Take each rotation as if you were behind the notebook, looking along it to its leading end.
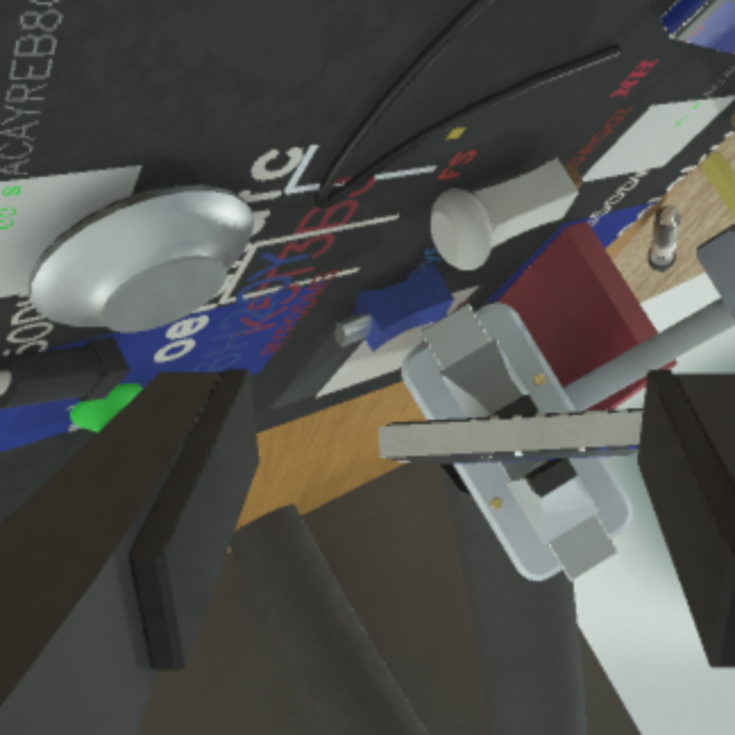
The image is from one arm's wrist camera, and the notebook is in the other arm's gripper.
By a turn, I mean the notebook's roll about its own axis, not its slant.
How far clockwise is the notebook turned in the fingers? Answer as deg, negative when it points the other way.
-28
